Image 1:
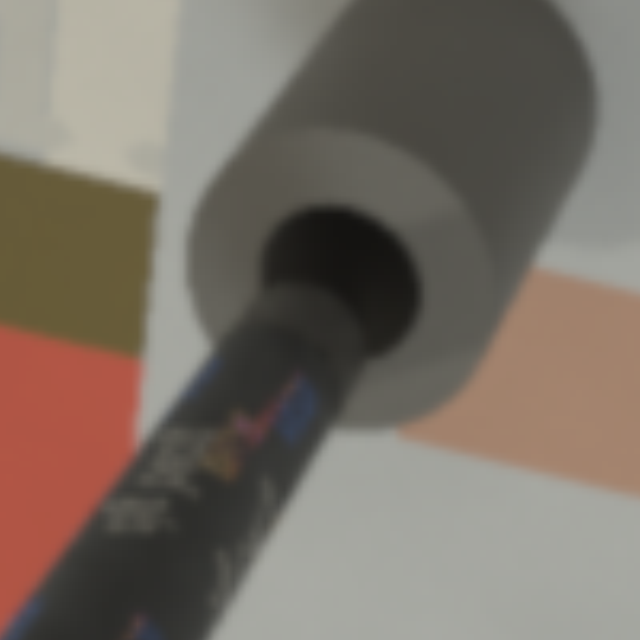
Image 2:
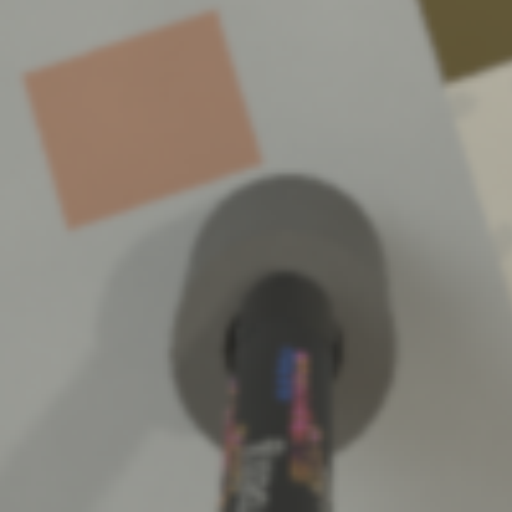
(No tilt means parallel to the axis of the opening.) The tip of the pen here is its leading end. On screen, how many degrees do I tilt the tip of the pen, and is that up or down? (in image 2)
10°, down
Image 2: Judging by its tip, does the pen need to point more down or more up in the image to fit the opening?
down
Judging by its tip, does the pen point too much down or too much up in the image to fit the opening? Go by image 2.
up
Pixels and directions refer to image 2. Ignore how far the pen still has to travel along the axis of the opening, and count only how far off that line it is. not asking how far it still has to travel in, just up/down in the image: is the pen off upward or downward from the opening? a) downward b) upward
b
